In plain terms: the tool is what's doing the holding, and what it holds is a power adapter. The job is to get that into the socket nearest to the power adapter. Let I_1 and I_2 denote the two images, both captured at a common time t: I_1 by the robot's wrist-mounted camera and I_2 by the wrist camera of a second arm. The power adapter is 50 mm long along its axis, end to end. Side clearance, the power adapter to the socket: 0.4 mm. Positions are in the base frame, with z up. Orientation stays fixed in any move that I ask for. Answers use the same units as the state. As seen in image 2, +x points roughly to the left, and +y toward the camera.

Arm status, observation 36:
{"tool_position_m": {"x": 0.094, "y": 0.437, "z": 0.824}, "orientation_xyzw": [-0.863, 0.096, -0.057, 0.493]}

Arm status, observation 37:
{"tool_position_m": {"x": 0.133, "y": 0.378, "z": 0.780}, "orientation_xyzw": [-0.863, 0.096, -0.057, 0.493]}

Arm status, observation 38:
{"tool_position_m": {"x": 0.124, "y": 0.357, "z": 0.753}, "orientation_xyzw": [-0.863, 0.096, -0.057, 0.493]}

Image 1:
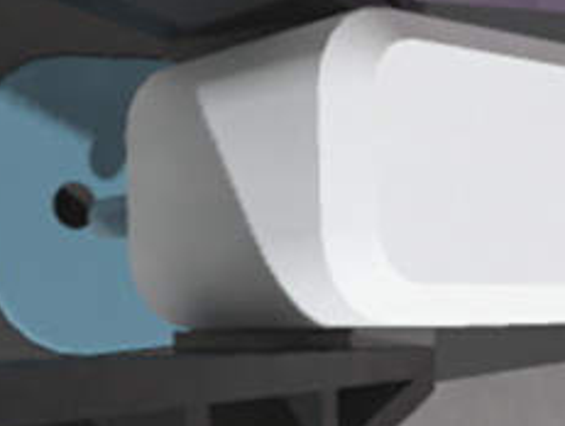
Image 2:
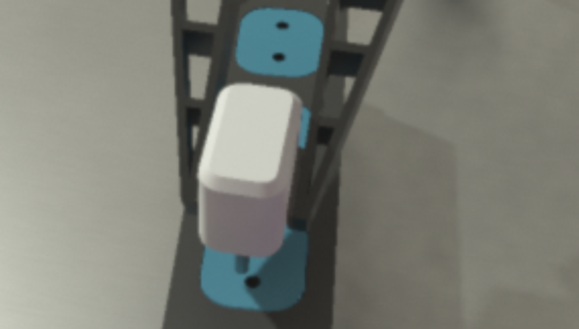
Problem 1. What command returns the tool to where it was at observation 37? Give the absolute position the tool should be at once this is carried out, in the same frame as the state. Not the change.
{"x": 0.133, "y": 0.378, "z": 0.780}

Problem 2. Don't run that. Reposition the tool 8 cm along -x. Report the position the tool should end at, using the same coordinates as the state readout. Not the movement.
{"x": 0.044, "y": 0.357, "z": 0.753}
